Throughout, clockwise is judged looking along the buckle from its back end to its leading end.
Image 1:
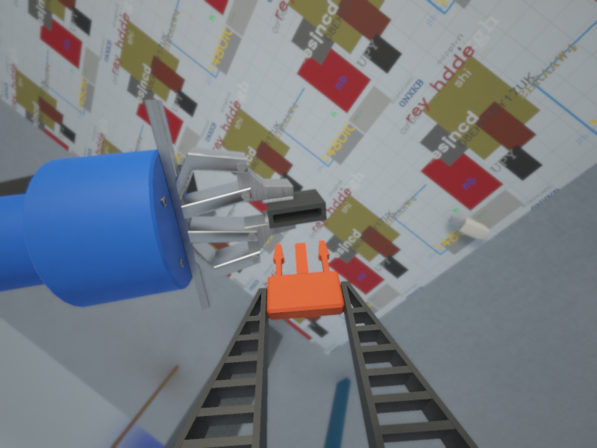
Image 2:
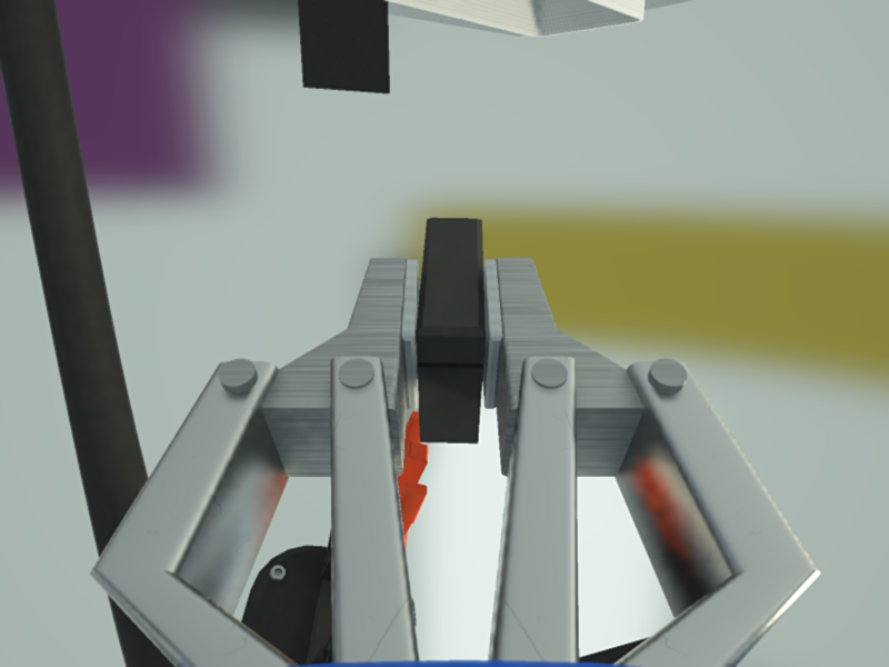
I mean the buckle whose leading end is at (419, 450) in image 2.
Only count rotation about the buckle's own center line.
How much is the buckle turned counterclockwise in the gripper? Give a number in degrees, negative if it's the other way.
0
